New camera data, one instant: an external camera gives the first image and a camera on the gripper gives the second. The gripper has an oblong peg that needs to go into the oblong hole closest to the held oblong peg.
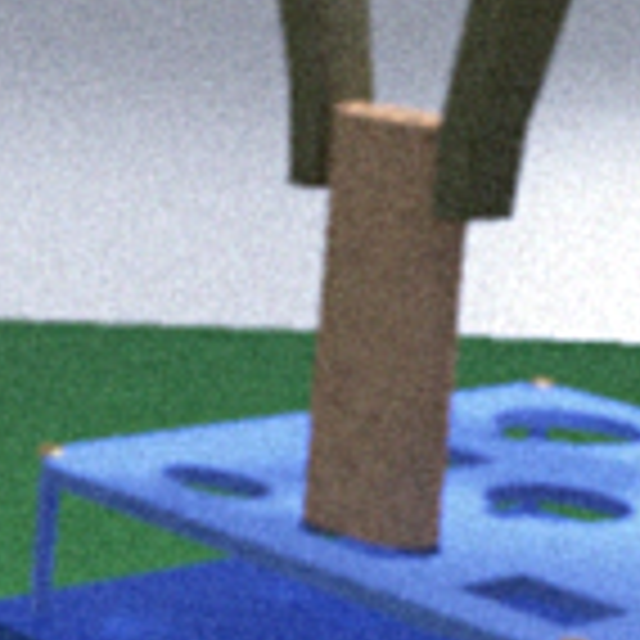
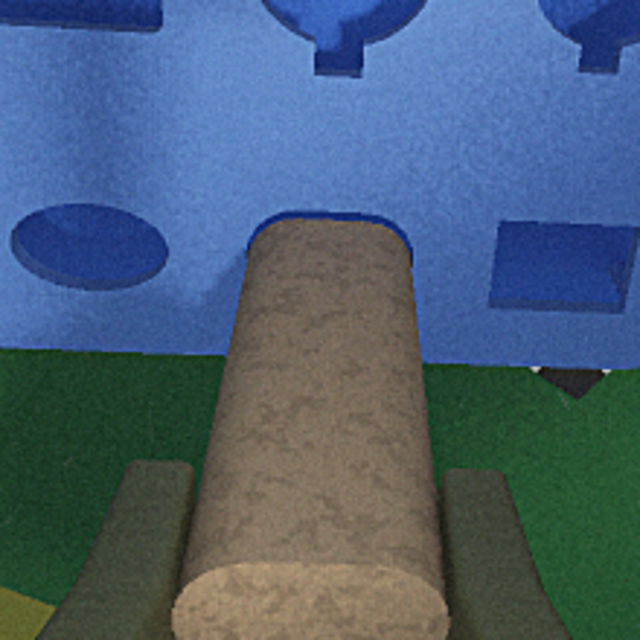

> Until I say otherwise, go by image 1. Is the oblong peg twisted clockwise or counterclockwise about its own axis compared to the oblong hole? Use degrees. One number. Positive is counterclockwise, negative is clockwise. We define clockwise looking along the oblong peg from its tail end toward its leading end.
0
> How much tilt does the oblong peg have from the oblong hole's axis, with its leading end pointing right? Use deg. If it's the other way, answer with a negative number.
0
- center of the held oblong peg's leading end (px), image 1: (370, 526)
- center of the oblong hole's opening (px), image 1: (369, 536)
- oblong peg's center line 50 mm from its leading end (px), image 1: (388, 307)
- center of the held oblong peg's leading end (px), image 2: (329, 264)
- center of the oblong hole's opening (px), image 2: (330, 258)
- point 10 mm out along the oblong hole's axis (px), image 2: (329, 281)
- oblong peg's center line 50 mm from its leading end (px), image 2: (322, 410)
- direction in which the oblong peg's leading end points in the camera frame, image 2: [-0.03, -0.46, 0.89]
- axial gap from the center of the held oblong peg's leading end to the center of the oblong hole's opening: 2.4 mm
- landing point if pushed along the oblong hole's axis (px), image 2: (330, 259)
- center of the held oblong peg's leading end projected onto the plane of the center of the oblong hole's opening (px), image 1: (369, 537)
